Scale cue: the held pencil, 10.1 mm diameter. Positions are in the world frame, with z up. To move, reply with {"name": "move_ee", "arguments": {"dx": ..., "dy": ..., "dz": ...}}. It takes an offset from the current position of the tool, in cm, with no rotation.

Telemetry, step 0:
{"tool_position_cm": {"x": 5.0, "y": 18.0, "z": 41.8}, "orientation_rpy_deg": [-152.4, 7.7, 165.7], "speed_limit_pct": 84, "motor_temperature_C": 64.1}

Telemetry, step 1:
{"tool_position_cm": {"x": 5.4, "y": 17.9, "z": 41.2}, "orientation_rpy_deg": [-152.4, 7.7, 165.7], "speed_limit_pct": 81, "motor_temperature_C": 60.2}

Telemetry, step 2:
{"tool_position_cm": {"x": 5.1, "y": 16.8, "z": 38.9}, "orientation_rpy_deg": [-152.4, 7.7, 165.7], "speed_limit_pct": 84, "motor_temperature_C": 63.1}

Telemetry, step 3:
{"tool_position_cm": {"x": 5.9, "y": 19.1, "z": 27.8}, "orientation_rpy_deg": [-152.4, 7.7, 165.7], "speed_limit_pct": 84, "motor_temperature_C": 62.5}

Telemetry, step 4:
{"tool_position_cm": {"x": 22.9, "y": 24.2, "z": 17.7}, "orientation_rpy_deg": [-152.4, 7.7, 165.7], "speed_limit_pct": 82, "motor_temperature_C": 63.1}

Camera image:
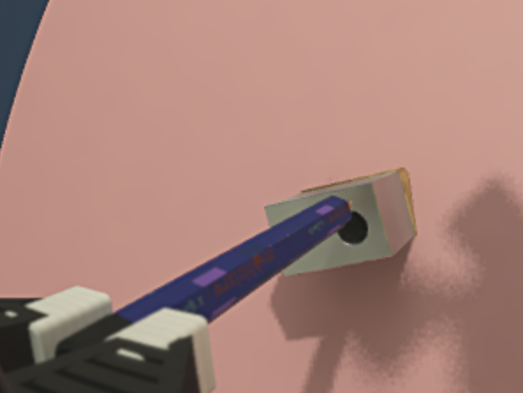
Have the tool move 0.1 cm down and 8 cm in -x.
{"name": "move_ee", "arguments": {"dx": -8.0, "dy": 0.0, "dz": -0.1}}

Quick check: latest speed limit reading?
82%

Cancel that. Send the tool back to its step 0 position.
{"name": "move_ee", "arguments": {"dx": -17.9, "dy": -6.2, "dz": 24.1}}
